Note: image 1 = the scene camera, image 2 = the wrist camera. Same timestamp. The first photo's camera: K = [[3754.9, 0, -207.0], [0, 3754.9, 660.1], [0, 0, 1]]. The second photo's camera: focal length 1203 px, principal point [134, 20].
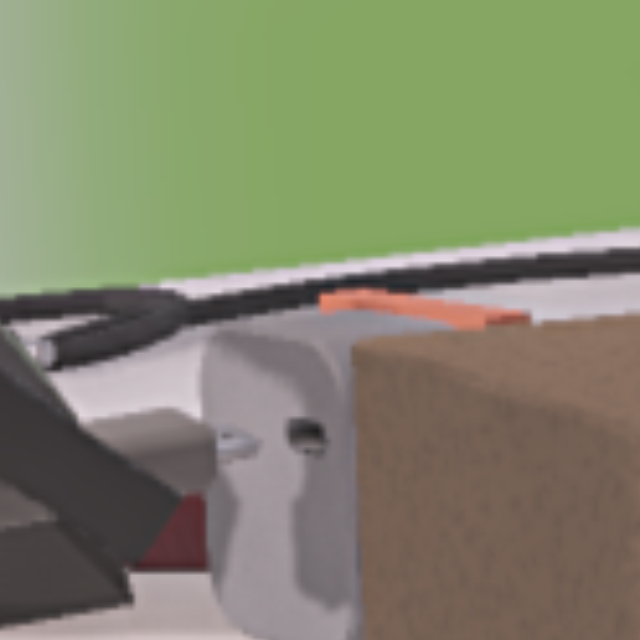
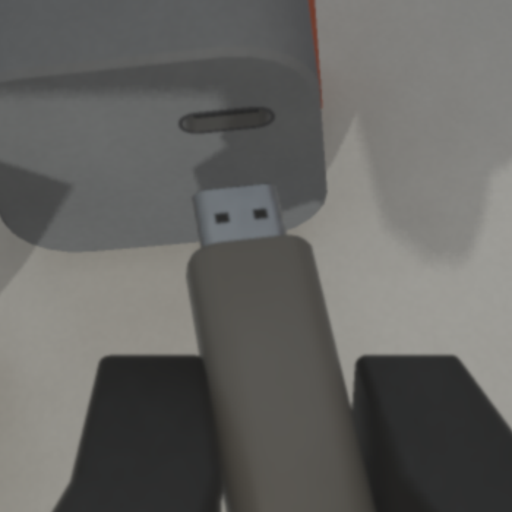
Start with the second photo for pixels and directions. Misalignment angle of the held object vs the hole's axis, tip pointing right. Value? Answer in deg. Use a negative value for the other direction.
-7

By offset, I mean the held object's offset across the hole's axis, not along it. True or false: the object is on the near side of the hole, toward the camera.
True

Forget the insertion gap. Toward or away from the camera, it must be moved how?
Away from the camera

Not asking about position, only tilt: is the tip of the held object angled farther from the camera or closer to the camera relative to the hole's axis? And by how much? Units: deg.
Closer, 1°

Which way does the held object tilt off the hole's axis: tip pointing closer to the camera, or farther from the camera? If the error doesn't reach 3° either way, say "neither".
neither

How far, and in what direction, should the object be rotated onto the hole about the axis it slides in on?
11 degrees counterclockwise
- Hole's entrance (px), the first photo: [306, 436]
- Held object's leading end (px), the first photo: [241, 438]
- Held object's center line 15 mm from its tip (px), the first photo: [131, 458]
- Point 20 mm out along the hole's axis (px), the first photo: [152, 456]
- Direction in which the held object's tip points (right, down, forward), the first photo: [0.88, -0.17, 0.43]
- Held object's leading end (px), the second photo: [233, 191]
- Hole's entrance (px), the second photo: [226, 120]
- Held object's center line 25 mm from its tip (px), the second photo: [287, 452]
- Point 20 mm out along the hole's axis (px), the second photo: [240, 306]
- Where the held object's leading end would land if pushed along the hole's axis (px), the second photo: [228, 116]
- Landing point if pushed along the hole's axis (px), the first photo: [306, 430]

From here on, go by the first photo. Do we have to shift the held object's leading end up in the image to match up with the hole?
No

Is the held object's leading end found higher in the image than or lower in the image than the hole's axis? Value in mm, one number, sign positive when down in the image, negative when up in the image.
-0.7
